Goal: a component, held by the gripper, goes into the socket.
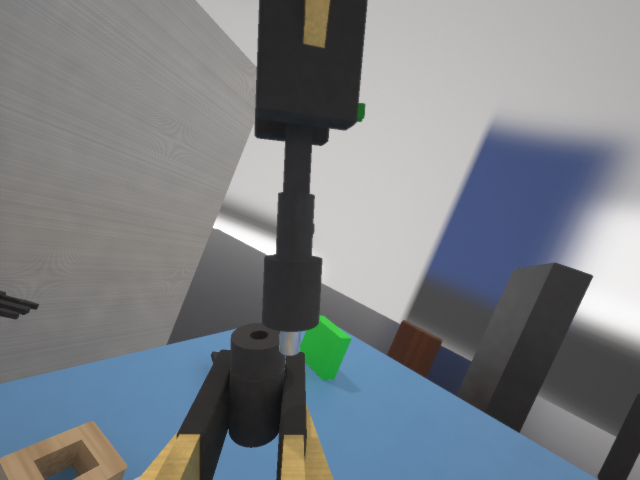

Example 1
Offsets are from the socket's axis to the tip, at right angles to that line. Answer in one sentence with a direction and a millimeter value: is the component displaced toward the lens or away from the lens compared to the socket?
It is displaced 11.6 mm toward the lens.
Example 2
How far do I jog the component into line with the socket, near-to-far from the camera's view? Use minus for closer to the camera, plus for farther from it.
+11.6 mm
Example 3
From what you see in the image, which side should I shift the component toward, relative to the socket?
The left
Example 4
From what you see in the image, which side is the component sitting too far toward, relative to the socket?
The right
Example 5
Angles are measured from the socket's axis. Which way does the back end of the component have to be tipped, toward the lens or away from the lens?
Toward the lens
